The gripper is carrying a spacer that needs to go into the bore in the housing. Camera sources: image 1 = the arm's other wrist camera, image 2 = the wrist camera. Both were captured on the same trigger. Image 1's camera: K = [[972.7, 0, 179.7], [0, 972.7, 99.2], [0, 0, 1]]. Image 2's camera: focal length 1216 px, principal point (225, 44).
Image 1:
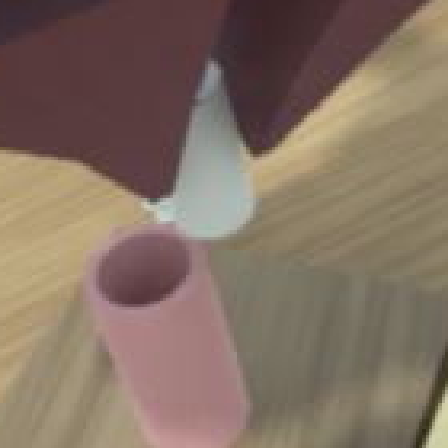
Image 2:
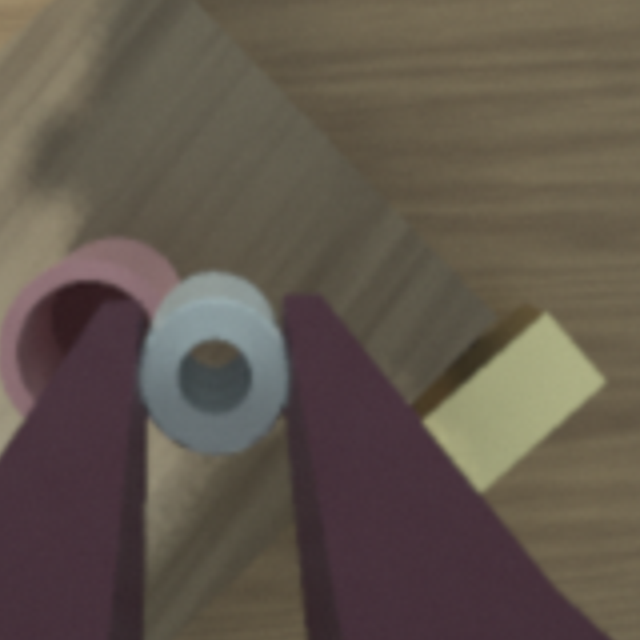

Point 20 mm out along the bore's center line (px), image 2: (62, 390)
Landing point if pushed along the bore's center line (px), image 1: (218, 225)
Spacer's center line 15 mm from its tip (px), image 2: (214, 360)
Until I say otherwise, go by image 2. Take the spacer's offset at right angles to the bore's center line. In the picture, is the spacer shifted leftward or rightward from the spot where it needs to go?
It's shifted rightward.
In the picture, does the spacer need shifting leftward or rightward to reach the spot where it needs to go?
It needs shifting leftward.
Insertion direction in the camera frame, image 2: [-0.01, 0.10, 1.00]
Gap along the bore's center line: 3.3 mm
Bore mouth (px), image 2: (87, 351)
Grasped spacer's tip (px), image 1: (213, 208)
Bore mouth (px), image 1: (143, 268)
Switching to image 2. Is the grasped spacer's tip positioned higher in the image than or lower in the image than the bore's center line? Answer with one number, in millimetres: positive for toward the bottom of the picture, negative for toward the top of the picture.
-2.0
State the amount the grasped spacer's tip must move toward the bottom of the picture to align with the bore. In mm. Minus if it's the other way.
2.0
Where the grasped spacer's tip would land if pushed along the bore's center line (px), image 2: (214, 330)
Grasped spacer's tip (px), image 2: (214, 335)
